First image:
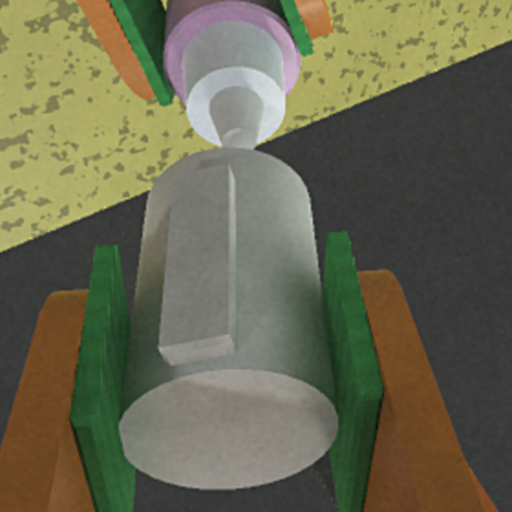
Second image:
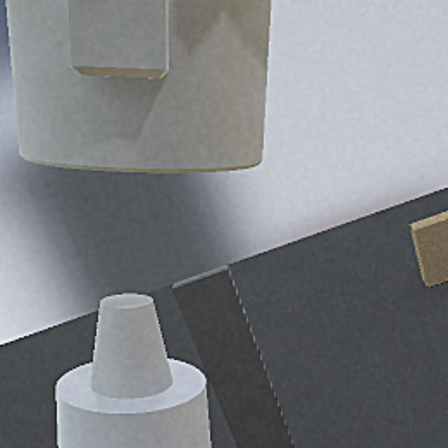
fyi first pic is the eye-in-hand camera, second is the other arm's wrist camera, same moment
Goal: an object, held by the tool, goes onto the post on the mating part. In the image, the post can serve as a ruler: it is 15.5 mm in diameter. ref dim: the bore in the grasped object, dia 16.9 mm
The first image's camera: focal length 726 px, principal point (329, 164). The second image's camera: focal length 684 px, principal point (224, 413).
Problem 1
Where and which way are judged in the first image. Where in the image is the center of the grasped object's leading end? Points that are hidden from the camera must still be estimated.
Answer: (229, 209)
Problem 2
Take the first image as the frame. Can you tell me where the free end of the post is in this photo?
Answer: (239, 142)
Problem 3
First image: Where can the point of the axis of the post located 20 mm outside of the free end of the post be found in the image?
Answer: (247, 249)
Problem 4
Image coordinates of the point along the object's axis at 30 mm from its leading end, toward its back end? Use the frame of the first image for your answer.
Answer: (230, 434)
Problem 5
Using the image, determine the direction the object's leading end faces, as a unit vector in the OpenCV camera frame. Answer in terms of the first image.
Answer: [-0.11, -0.63, 0.77]
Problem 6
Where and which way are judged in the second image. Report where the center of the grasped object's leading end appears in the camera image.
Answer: (143, 159)
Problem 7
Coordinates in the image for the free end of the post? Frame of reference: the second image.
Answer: (126, 300)
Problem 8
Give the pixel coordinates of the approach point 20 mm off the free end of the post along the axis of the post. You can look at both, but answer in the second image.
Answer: (111, 47)
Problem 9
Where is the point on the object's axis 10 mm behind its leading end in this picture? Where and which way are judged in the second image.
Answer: (141, 20)
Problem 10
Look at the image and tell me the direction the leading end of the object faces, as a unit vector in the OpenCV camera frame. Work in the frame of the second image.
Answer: [-0.04, 0.90, 0.43]
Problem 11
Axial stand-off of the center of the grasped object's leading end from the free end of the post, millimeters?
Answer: 11.8 mm
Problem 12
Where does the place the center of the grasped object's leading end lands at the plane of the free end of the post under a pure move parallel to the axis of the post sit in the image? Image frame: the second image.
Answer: (149, 298)
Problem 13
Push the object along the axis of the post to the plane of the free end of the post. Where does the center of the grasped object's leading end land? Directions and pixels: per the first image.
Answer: (226, 150)
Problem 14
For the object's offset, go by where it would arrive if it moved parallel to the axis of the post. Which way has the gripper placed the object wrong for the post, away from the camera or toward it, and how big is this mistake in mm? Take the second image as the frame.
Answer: Away from the camera, 0.6 mm.
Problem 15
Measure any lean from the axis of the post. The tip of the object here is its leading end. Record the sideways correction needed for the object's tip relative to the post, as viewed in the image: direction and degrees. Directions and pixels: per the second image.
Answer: Right, 2°
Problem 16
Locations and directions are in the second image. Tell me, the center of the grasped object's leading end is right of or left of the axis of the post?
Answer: Right
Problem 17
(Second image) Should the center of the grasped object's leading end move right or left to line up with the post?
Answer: Left
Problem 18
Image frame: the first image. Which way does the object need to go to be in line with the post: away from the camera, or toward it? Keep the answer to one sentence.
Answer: It needs to go toward the camera.
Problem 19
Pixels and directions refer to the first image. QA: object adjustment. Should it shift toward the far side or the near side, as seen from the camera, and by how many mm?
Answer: Near side, 1.2 mm
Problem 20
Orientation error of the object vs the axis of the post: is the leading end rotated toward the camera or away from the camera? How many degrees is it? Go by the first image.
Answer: 0 degrees
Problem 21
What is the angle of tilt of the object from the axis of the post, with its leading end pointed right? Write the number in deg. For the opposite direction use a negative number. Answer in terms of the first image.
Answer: +2
